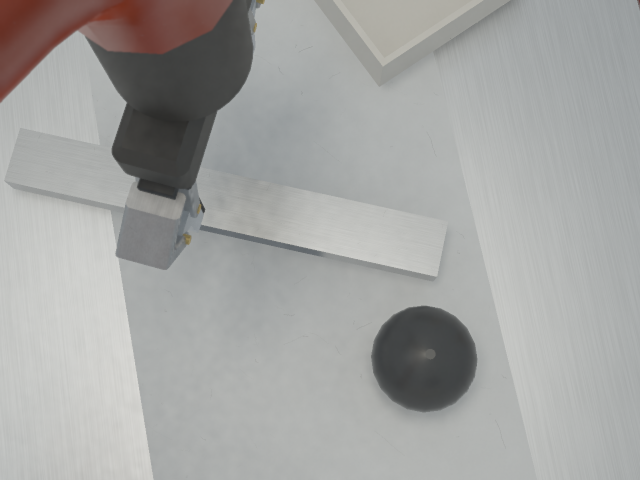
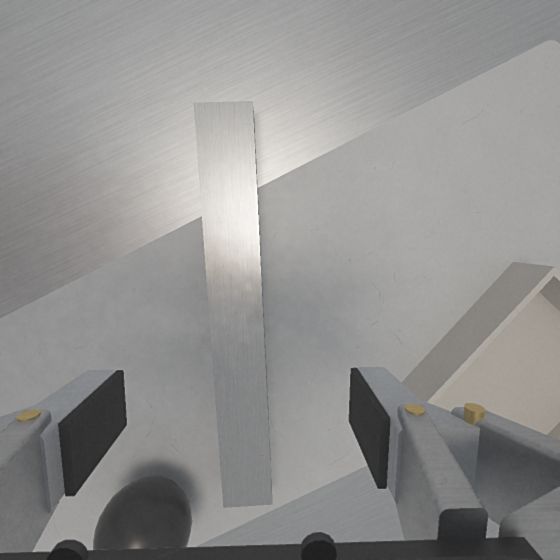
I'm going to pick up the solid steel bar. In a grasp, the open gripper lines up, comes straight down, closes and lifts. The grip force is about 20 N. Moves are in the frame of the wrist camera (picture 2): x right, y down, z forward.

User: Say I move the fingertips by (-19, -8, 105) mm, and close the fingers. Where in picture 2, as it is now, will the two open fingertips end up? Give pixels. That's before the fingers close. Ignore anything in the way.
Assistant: (172, 327) and (288, 327)

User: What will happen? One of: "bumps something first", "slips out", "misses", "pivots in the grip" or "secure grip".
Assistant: secure grip

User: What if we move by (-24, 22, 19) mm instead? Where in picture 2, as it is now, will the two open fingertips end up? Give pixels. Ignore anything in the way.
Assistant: (88, 434) and (281, 431)

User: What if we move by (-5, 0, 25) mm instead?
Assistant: (143, 376) and (326, 374)

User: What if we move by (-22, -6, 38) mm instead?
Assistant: (117, 355) and (285, 354)

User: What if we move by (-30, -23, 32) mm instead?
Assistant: (92, 318) and (267, 317)

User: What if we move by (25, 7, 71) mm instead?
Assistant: (231, 364) and (367, 363)

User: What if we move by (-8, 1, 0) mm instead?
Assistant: (101, 399) and (324, 396)
